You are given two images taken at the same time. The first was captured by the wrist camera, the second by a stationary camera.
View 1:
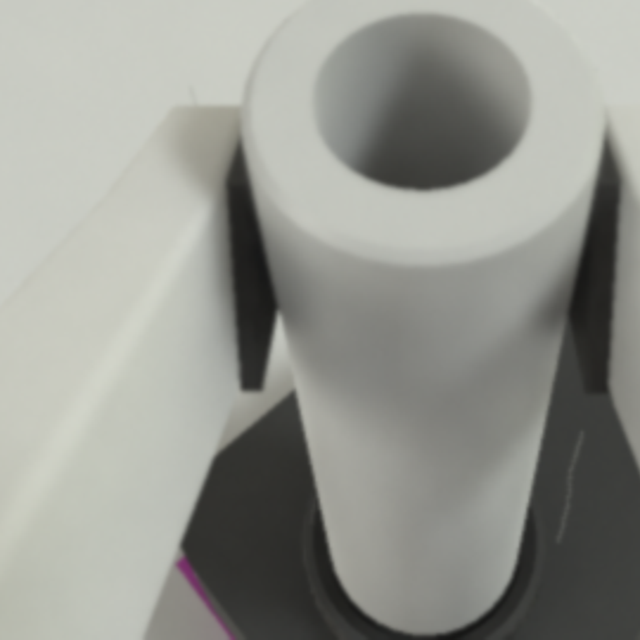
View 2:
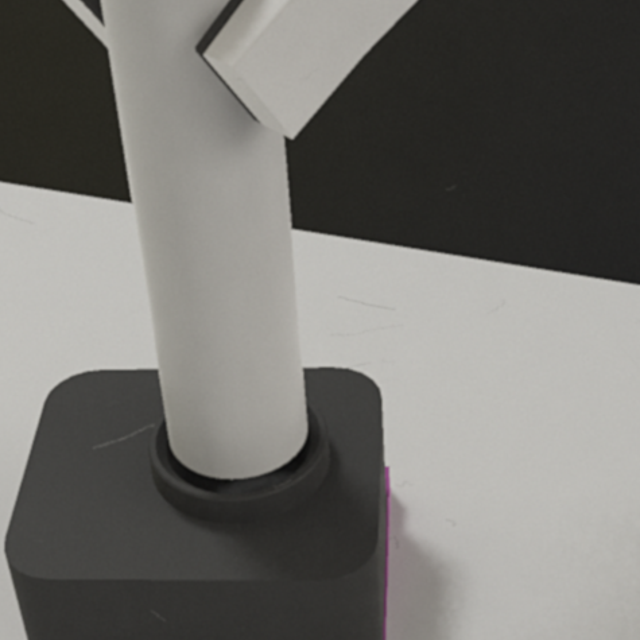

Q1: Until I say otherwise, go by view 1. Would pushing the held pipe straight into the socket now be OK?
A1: Yes. It's lined up and straight, so guide it straight in.
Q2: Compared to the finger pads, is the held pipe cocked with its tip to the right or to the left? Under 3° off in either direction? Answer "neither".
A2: neither
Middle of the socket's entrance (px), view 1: (424, 534)
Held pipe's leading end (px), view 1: (423, 533)
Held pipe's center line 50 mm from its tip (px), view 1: (423, 405)
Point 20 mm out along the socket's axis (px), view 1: (424, 490)
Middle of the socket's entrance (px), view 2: (237, 436)
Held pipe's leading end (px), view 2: (238, 431)
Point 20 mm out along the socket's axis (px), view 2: (228, 360)
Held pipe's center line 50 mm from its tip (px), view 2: (214, 226)
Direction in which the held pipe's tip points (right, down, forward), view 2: [0.09, 0.78, 0.62]
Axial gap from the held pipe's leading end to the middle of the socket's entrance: 1 mm
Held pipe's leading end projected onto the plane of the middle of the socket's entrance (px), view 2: (238, 436)
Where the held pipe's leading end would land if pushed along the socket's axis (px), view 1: (423, 536)
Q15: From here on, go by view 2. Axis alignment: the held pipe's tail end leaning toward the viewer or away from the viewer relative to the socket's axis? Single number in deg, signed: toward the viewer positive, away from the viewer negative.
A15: 0
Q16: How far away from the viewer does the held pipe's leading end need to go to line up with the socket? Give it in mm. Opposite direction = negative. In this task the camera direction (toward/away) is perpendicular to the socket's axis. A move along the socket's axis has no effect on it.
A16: 0
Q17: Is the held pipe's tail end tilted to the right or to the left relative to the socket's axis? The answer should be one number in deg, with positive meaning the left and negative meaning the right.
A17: 0
